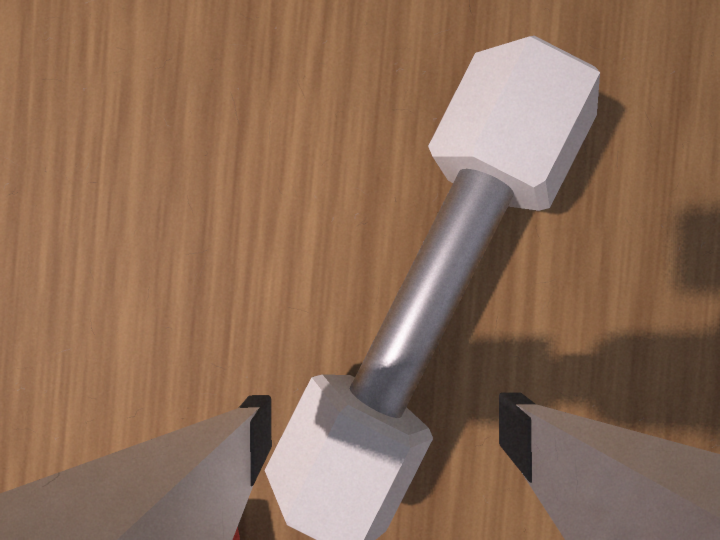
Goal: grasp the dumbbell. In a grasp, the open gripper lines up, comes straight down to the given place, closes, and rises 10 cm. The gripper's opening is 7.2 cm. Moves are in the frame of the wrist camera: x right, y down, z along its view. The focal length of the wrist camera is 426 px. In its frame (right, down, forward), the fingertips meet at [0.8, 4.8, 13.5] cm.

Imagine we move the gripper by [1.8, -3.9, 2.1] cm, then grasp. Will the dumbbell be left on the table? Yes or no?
Yes

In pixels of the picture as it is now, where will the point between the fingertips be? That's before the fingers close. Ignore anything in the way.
[431, 294]

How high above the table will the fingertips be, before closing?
4.2 cm

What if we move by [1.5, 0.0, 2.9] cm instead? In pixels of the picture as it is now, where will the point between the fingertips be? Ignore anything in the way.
[420, 394]

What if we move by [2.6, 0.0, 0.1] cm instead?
[466, 419]

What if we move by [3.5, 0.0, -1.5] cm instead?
[513, 440]

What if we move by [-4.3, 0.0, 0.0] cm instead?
[251, 420]

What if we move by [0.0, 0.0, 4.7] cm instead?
[378, 381]
